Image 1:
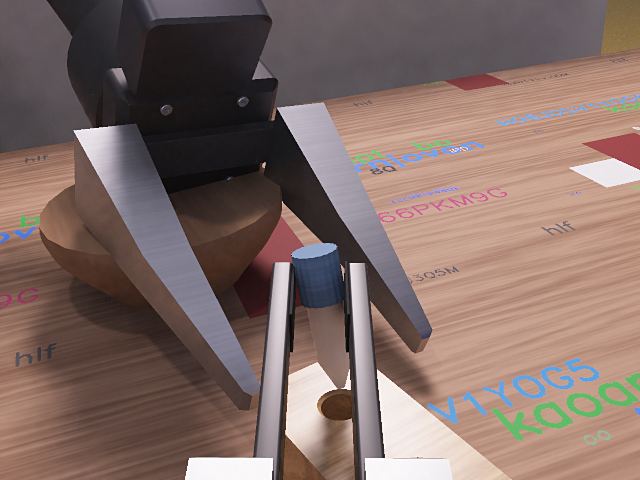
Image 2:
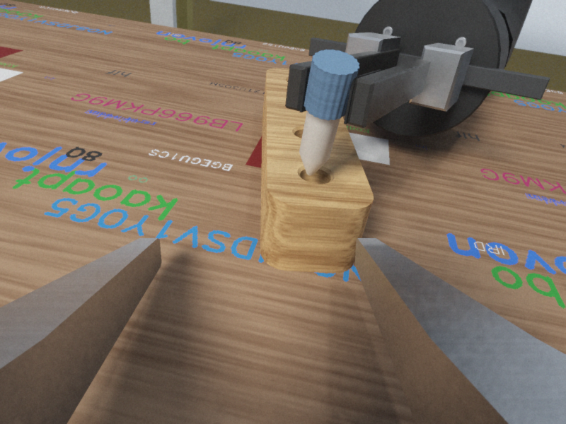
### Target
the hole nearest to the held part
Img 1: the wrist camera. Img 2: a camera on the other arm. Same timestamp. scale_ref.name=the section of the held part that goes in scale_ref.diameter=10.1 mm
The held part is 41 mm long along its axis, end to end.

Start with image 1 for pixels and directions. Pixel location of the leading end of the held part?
(340, 386)
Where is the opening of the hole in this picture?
(340, 404)
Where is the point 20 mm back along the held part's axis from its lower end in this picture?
(328, 322)
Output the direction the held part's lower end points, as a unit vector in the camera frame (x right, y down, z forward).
[0.18, 0.95, 0.27]
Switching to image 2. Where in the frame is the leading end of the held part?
(310, 173)
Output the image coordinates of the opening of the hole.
(315, 173)
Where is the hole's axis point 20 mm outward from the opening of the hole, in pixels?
(325, 121)
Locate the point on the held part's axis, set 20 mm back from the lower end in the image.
(320, 126)
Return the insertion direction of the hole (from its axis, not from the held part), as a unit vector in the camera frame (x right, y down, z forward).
[-0.11, 0.80, 0.59]
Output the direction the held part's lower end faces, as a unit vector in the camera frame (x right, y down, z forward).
[-0.11, 0.64, 0.76]
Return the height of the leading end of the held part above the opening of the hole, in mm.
2
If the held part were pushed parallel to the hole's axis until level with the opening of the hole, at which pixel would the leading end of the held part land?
(309, 178)
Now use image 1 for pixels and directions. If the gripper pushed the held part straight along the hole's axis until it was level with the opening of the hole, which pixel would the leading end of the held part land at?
(341, 393)
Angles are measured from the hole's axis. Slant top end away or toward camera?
toward
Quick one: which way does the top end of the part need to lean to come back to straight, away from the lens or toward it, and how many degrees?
Toward the lens, 11.6°
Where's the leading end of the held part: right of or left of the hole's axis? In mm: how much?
0 mm
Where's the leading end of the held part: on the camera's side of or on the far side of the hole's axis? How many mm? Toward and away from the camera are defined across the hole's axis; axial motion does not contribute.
5 mm to the far side
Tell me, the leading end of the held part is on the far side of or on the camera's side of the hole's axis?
Far side
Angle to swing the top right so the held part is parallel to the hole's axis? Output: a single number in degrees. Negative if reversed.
+6.9
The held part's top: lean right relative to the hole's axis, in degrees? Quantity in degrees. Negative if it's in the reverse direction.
-6.9
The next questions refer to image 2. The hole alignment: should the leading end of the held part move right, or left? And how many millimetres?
2 mm right
